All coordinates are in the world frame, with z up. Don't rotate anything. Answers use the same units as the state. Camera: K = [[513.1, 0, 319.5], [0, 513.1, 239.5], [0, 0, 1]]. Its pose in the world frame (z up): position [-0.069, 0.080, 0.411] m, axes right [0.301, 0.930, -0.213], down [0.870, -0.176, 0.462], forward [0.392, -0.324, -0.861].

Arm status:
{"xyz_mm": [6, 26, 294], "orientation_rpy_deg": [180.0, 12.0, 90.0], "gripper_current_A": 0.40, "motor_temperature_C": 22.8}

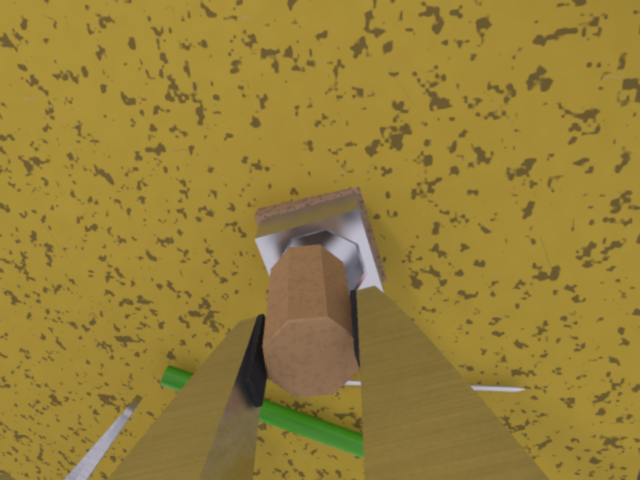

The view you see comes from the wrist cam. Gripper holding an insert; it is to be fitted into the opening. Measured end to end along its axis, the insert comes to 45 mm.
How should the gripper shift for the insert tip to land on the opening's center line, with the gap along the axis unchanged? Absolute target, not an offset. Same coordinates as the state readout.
[9, 30, 293]
